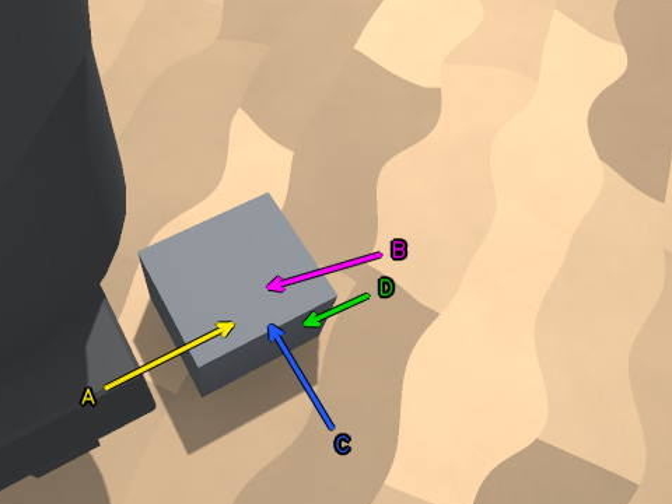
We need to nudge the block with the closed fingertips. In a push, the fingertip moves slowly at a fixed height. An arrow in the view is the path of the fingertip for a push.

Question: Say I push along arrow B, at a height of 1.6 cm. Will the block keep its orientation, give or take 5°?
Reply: Yes
